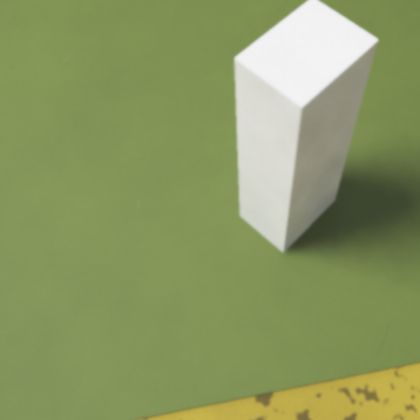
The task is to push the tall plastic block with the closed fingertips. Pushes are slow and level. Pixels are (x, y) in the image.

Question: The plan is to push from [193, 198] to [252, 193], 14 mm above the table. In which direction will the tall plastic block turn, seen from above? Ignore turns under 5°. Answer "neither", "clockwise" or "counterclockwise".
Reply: neither

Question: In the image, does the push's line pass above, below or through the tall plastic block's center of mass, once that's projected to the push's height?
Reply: Through it

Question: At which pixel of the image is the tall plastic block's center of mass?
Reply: [295, 144]

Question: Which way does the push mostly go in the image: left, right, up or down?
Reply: right
